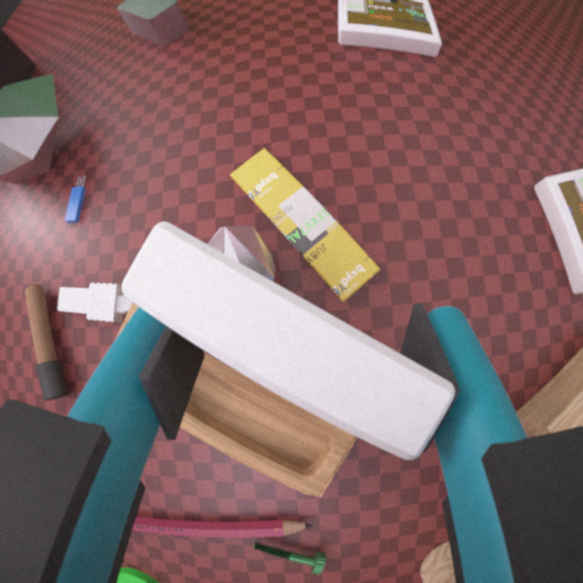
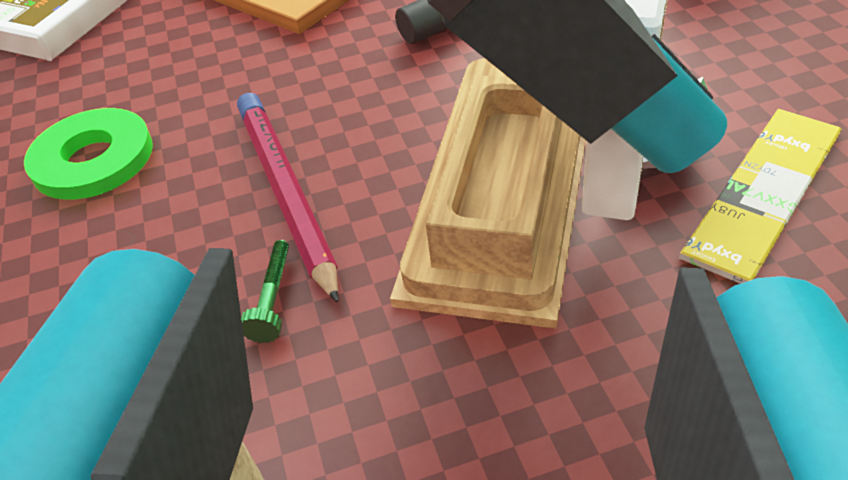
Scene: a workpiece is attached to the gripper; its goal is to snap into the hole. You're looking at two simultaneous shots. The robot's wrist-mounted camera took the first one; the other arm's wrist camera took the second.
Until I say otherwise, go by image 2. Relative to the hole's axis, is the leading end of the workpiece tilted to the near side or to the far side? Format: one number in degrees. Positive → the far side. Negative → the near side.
3
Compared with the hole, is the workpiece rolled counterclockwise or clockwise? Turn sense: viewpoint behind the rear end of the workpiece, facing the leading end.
Clockwise
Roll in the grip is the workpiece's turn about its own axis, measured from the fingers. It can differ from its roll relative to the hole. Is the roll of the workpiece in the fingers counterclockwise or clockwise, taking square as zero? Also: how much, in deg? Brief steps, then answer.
Across its leading end, its midline runs from (600, 149) to (638, 153)
Square in the fingers, that would run from (600, 155) to (637, 147)
So it's rolled about 27° clockwise
Final answer: 27 degrees clockwise
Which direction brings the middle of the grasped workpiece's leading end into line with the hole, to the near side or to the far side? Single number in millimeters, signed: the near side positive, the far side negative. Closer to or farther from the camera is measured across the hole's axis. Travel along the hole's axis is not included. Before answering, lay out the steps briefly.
Image 2: leading end at (619, 151), hole at (500, 146)
Image 1: leading end at (294, 334), hole at (247, 421)
Let g be the gap along the axis, d the offset away from image 2's camera, and s the offset to the right in image 2
s ≈ 34.7 mm
In image 2 it looks -3.0 mm out along the axis: 0.77 g + 0.64 d - 0.06 s = -3.0
In image 1 it looks -6.1 mm across the axis (right is positive): -0.96 d - 0.28 s = -6.1
Solving: g = 1.9 mm, d = -3.8 mm
Final answer: -3.8
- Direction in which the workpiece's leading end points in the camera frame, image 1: [0.03, 0.11, 0.99]
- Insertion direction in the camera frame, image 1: [0.08, 0.13, 0.99]
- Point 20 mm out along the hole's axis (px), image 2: (498, 91)
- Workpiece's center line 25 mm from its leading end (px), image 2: (627, 82)
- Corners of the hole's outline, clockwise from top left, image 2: (487, 84), (545, 88), (516, 219), (448, 212)
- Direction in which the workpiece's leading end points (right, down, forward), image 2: [0.10, 0.65, 0.75]
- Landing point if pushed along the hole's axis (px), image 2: (618, 156)
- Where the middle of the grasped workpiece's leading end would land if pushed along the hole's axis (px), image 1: (294, 334)
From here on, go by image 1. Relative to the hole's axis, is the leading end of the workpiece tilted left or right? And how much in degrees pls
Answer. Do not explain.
3 degrees left
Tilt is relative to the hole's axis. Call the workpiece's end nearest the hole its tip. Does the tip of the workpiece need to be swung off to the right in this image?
Yes.
